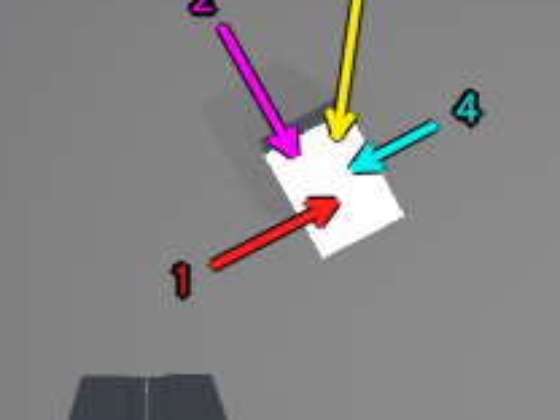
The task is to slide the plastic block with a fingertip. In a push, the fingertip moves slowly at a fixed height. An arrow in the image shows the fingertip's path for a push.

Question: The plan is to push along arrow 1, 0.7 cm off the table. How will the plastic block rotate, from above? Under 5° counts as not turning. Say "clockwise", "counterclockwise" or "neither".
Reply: counterclockwise
